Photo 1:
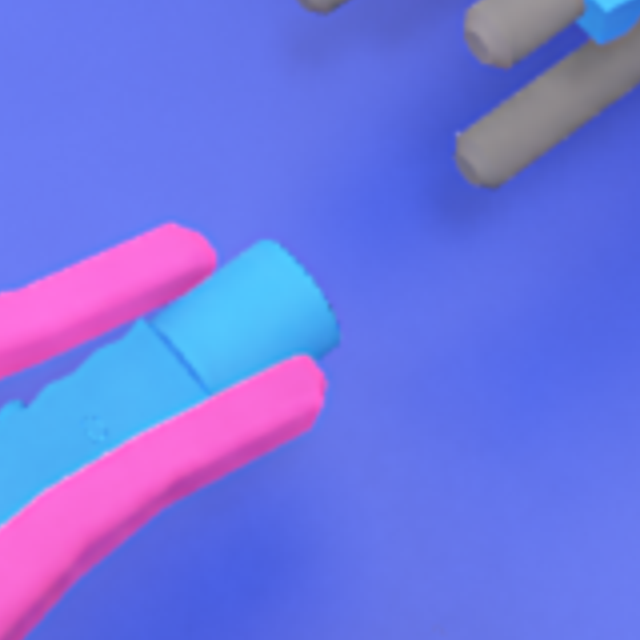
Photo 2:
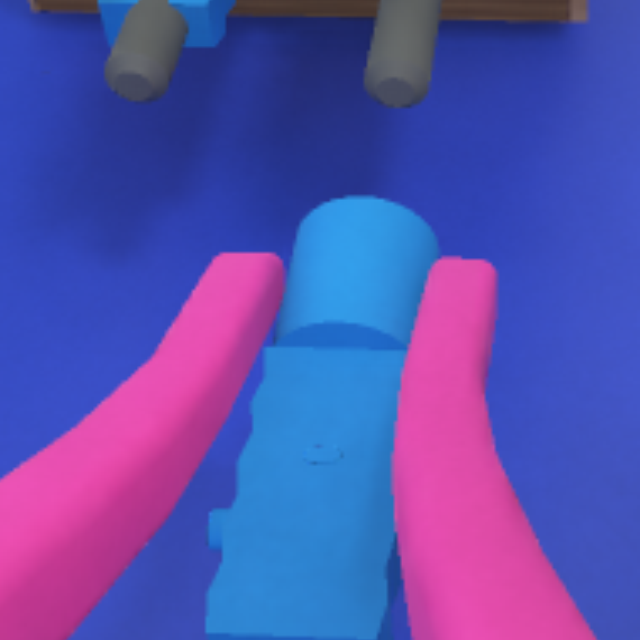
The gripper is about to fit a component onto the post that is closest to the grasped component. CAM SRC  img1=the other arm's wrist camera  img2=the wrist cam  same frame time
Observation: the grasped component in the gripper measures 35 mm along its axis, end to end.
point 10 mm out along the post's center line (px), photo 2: (381, 169)
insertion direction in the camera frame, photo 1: [0.78, -0.56, 0.29]
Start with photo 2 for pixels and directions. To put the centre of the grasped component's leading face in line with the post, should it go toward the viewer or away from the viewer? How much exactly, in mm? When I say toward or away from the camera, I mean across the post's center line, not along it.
0.0 mm
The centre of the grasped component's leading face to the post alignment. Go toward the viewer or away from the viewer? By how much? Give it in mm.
0.0 mm
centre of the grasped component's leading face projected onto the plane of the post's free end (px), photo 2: (395, 92)
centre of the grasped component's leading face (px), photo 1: (301, 291)
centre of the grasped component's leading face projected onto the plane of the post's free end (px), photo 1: (467, 169)
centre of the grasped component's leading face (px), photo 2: (368, 245)
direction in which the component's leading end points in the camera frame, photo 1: [0.78, -0.56, 0.29]
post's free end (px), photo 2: (395, 92)
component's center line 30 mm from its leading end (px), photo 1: (20, 497)
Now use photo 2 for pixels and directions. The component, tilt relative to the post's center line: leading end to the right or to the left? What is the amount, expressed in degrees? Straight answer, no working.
0°
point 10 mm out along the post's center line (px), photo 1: (380, 233)
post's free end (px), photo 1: (467, 169)
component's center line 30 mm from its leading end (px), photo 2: (308, 584)
